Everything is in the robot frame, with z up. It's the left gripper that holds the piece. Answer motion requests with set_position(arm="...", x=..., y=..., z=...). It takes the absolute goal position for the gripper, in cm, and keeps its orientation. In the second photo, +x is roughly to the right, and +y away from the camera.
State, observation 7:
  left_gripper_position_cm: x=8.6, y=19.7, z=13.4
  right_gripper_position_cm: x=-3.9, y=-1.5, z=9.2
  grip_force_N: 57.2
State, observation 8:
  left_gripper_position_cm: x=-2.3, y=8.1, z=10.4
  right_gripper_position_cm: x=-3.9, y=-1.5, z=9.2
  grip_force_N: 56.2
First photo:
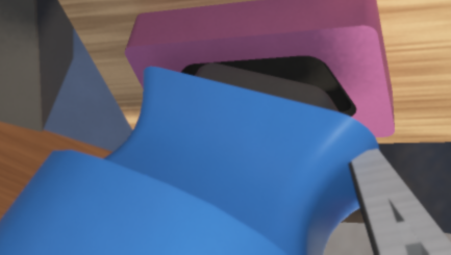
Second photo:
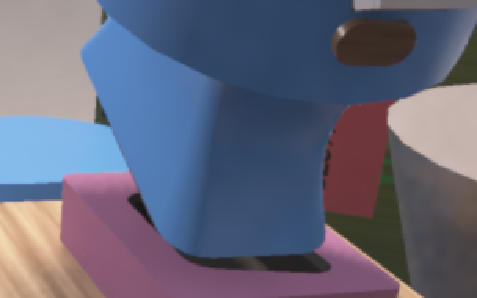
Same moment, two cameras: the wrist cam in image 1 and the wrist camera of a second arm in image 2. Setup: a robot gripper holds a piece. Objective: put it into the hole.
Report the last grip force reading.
56.2 N

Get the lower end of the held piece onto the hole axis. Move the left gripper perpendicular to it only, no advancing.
set_position(arm="left", x=-1.8, y=7.9, z=10.4)
